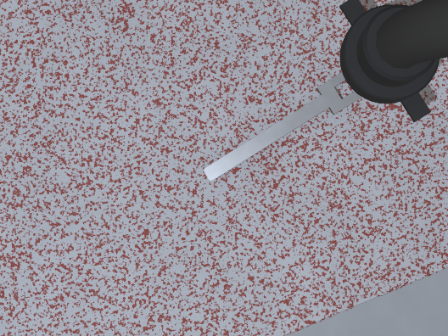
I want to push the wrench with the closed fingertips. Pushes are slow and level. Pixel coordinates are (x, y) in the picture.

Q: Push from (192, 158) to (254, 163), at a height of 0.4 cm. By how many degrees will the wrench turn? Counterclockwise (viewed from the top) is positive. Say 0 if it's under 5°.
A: 19
